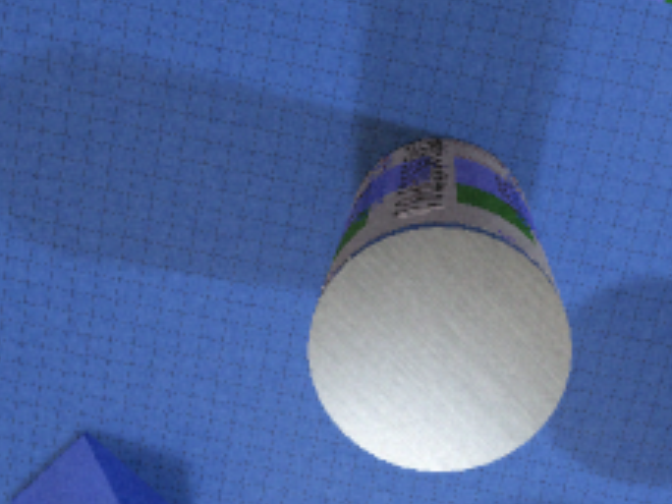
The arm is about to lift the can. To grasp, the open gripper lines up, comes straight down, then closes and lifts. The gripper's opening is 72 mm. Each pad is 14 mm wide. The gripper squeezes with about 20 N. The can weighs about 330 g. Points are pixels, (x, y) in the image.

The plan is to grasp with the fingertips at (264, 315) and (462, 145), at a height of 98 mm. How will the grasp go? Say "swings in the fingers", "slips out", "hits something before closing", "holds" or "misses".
slips out
